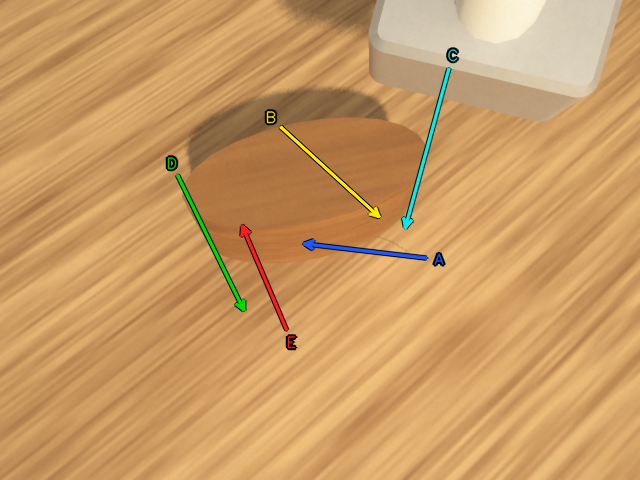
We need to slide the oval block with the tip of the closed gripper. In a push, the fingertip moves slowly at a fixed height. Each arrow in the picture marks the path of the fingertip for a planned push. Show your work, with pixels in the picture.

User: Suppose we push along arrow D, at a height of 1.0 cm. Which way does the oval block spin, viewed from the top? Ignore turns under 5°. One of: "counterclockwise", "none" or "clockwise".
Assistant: Center of mass: (307, 194)
Path: (177, 175) to (243, 309)
Looking along the push, its line passes 3.9 cm right of the center of mass.
Pushing on the right turns it counterclockwise.
Answer: counterclockwise
